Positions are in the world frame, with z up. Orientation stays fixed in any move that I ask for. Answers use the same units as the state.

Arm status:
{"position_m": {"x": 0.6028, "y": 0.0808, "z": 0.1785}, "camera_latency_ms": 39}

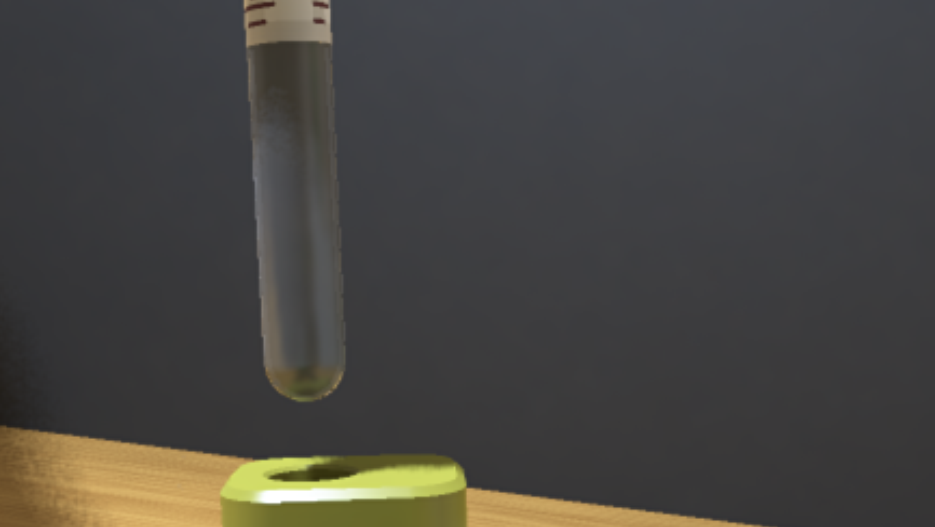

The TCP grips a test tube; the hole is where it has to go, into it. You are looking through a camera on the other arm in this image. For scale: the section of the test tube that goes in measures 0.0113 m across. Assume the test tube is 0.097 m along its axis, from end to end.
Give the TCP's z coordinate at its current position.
0.1785
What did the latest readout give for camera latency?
39 ms
